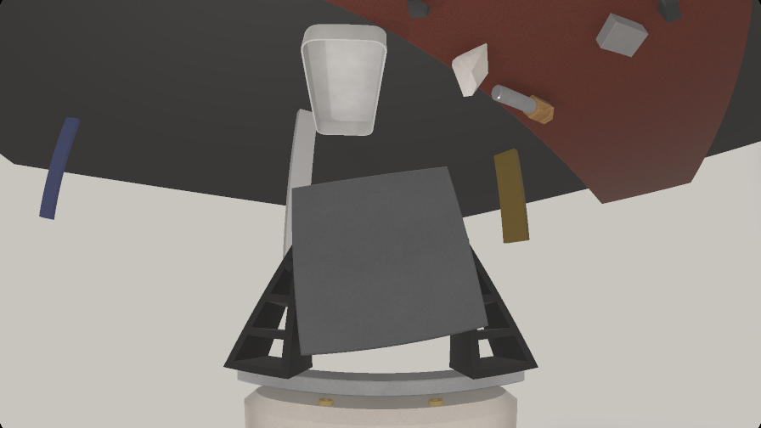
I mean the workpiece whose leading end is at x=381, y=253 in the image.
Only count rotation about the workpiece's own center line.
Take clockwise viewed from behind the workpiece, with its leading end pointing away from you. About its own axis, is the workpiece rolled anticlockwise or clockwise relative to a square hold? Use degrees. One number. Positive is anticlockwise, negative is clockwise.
-8.6
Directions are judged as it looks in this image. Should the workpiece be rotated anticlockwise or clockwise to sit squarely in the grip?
clockwise
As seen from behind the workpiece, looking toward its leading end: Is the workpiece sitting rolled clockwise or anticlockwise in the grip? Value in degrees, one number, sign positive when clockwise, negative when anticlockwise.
8.6
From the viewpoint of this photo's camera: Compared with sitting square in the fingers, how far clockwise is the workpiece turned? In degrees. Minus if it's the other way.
-8.6
